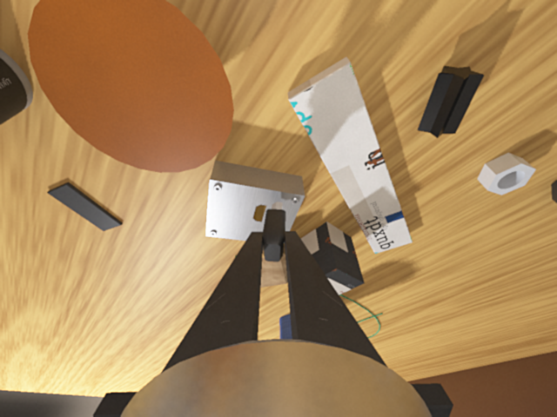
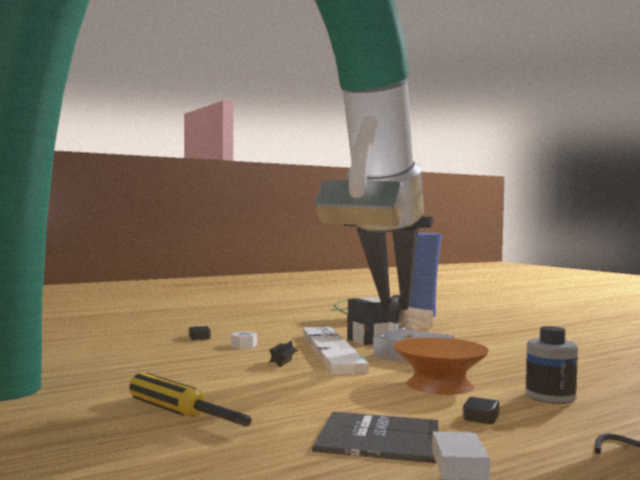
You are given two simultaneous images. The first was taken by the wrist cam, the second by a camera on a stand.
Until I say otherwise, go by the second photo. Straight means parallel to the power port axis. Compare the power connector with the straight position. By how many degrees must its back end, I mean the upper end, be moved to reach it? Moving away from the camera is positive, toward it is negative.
+3°

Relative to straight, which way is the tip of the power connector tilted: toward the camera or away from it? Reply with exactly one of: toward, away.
away

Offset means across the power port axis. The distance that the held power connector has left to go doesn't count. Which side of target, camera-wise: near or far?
Near.

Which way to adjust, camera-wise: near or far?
Far.

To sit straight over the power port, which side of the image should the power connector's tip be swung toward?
Right

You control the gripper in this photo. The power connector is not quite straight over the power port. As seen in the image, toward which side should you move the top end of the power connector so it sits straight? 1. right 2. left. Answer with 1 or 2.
2

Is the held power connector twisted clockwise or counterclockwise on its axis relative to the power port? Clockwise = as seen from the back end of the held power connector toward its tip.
counterclockwise

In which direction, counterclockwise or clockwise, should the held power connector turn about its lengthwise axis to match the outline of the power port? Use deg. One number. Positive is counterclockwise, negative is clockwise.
-14
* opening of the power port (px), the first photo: (259, 213)
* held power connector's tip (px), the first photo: (277, 211)
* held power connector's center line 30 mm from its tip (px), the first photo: (273, 245)
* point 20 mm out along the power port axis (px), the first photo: (258, 234)
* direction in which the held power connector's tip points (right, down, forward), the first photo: [0.08, -0.69, 0.72]
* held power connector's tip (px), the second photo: (393, 329)
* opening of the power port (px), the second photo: (408, 336)
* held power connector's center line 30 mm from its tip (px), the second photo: (396, 301)
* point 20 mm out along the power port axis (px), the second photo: (408, 317)
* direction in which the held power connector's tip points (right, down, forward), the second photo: [-0.10, 0.99, 0.11]
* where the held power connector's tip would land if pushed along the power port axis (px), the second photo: (393, 337)
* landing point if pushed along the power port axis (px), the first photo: (277, 202)

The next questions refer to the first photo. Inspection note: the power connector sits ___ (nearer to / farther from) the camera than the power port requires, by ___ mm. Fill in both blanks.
Nearer to, 11.0 mm

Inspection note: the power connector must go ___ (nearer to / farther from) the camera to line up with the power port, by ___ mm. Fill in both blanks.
Farther from, 11.0 mm
